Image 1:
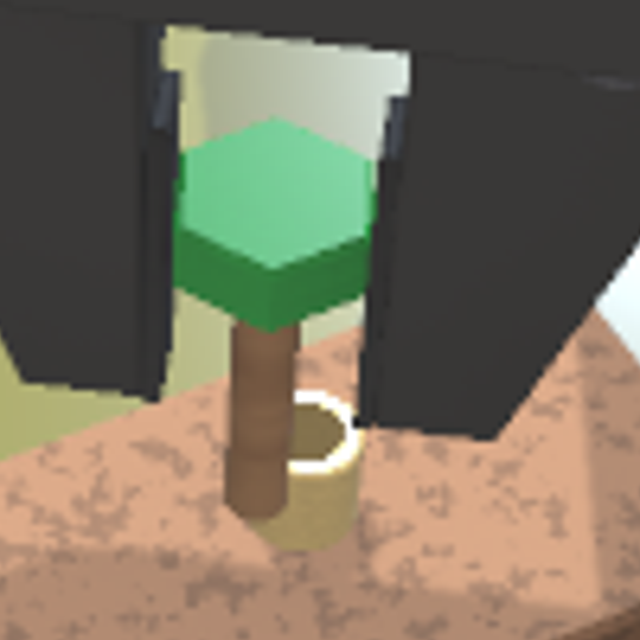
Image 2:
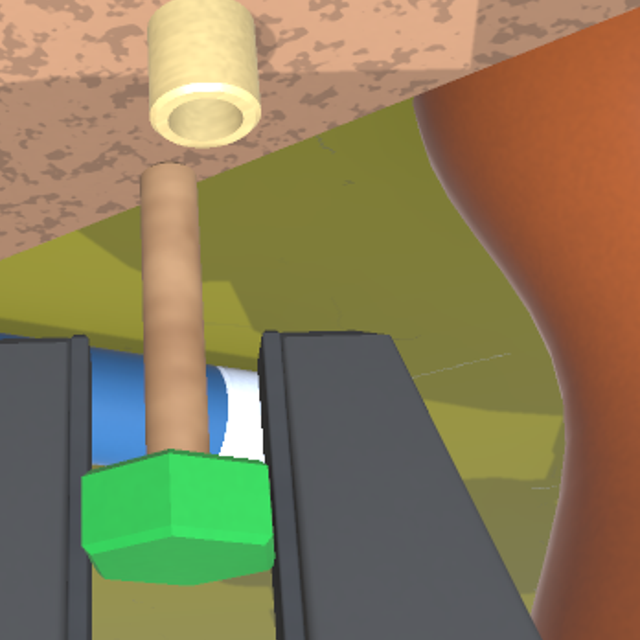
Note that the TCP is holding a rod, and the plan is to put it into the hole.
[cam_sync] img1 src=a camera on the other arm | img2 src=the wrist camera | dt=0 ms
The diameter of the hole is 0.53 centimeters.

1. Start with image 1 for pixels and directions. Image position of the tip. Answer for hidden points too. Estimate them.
(255, 500)

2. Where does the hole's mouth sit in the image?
(307, 431)

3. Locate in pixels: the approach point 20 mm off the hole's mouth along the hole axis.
(324, 222)

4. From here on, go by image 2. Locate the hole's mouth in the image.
(205, 120)

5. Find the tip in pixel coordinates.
(168, 173)

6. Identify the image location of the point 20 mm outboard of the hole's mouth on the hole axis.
(219, 388)

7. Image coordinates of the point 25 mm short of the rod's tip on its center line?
(179, 503)

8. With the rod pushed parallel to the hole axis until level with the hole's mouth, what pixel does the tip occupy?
(168, 171)

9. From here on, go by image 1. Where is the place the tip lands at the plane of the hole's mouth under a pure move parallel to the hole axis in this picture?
(255, 502)

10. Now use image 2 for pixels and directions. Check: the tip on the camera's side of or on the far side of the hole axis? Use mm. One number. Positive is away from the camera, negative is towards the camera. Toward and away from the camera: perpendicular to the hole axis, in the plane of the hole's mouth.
6.5

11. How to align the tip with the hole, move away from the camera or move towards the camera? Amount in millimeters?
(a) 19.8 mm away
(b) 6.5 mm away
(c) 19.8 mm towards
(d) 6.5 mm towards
d

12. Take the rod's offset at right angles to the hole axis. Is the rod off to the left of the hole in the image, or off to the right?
It's off to the left.

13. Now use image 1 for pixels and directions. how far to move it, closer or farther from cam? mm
farther, 6.4 mm
